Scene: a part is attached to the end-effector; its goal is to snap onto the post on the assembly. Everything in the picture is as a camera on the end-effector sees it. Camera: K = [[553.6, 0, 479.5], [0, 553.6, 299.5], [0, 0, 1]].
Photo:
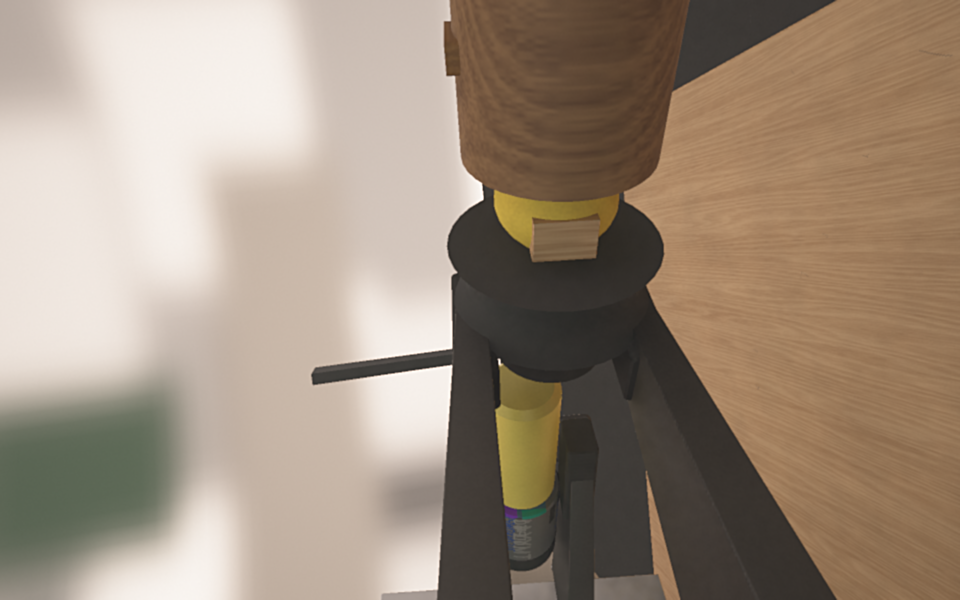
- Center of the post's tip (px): [522, 384]
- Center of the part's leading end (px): [547, 342]
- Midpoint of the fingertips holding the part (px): [543, 287]
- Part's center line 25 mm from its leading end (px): [552, 262]
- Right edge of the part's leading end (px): [602, 344]
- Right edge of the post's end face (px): [554, 385]
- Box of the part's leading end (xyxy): [494, 306, 602, 384]
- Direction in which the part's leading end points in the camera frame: [0.04, 0.75, 0.66]
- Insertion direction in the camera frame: [0.04, 0.75, 0.66]
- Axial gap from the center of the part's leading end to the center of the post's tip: 15.6 mm
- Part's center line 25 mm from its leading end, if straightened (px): [552, 262]
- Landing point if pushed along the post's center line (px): [545, 383]
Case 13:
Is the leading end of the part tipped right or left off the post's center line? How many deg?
0°
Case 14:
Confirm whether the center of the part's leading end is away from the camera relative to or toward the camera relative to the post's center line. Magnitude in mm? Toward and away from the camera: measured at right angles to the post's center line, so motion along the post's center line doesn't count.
Away, 0.8 mm
